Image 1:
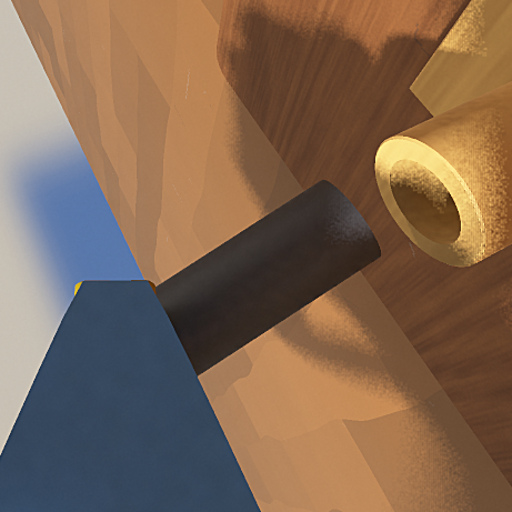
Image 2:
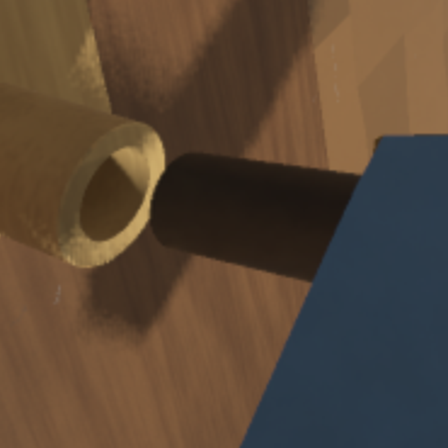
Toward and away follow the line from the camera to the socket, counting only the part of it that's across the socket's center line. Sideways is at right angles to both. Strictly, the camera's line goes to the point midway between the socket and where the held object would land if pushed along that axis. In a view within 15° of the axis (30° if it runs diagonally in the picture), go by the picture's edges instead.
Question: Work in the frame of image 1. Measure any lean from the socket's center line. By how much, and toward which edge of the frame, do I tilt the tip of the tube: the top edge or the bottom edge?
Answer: 6.3° toward the bottom edge

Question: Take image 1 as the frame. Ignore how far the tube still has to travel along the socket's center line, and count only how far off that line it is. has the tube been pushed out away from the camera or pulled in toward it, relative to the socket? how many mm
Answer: pushed out away from the camera, 0.9 mm

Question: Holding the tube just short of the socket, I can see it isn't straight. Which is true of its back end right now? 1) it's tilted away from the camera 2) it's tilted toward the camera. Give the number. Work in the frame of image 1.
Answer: 1

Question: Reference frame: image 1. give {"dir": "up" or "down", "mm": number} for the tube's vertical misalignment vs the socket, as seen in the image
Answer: {"dir": "up", "mm": 2.8}

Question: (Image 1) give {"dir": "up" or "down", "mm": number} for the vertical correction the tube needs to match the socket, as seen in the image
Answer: {"dir": "down", "mm": 2.8}

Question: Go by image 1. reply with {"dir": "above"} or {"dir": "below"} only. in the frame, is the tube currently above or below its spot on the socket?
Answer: {"dir": "above"}
